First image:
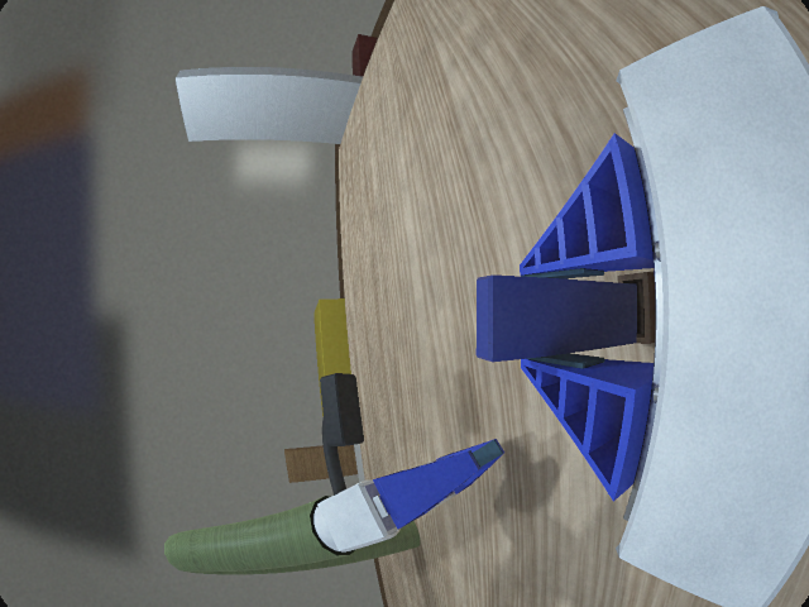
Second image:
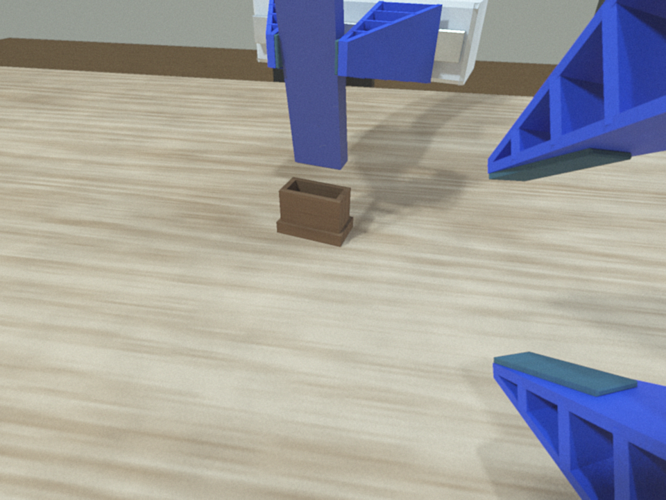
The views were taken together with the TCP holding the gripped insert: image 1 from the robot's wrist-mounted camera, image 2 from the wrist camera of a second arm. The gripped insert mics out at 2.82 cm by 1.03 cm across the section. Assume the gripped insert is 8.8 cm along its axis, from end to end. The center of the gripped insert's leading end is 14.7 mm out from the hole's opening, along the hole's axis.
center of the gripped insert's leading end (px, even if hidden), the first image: (630, 313)
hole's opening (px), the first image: (634, 308)
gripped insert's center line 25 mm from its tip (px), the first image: (601, 314)
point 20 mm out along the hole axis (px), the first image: (618, 309)
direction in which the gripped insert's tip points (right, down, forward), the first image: [0.96, 0.00, 0.26]
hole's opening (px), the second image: (315, 189)
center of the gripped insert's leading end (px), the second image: (321, 163)
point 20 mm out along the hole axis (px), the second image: (314, 156)
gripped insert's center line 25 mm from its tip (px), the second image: (318, 120)
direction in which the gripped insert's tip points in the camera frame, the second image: [0.05, 0.74, 0.67]
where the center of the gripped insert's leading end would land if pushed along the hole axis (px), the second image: (321, 186)
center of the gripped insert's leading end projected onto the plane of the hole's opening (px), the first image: (641, 312)
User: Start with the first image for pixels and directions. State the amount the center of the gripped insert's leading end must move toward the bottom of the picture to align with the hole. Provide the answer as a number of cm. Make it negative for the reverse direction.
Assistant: -0.23
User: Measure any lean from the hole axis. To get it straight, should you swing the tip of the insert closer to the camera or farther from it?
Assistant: farther
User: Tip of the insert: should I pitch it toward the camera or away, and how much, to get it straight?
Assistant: Away, 7°
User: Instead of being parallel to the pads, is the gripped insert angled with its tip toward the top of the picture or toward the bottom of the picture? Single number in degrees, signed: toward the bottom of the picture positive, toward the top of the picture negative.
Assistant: 1
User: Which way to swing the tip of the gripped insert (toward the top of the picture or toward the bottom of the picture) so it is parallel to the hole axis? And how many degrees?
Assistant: 2 degrees up
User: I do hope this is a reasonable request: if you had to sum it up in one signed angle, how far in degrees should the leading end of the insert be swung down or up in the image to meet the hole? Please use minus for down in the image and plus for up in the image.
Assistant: +2°
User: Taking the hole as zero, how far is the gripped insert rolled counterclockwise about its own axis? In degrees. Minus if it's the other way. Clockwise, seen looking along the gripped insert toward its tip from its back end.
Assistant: -2
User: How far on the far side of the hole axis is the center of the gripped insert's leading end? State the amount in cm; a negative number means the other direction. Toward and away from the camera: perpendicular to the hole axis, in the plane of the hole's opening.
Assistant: -0.43
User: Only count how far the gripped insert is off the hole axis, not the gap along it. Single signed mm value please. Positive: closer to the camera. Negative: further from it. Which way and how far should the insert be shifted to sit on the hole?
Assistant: -4.3
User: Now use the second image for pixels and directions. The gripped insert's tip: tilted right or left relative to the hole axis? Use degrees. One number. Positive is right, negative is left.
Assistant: 4
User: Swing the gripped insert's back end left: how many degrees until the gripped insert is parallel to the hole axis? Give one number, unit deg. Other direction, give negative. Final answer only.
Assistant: -4
